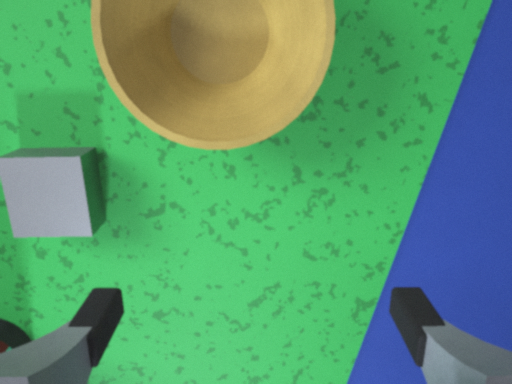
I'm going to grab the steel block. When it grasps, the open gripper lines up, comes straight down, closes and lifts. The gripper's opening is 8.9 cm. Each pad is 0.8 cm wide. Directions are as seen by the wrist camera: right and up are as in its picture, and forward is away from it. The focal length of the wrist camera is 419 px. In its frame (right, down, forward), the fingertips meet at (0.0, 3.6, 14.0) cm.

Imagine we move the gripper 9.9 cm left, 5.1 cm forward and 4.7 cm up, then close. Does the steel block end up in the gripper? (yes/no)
no

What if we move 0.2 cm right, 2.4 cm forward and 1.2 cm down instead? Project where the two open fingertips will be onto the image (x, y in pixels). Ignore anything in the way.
(146, 317) and (374, 316)

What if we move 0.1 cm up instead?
(123, 298) and (389, 298)

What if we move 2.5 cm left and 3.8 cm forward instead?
(93, 277) and (303, 277)

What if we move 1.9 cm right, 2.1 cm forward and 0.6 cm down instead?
(190, 301) and (422, 300)

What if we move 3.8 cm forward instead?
(152, 277) and (360, 276)

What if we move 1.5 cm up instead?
(123, 254) and (389, 253)
